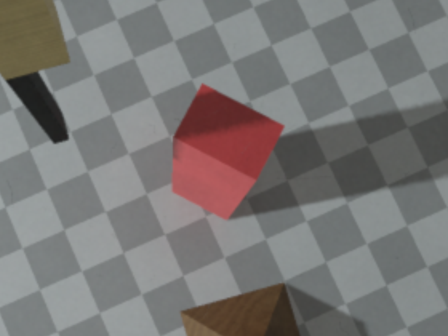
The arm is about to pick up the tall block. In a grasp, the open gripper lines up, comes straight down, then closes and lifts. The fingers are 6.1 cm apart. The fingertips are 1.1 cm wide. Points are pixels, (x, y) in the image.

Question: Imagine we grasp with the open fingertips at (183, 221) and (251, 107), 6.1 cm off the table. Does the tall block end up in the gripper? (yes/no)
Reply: yes
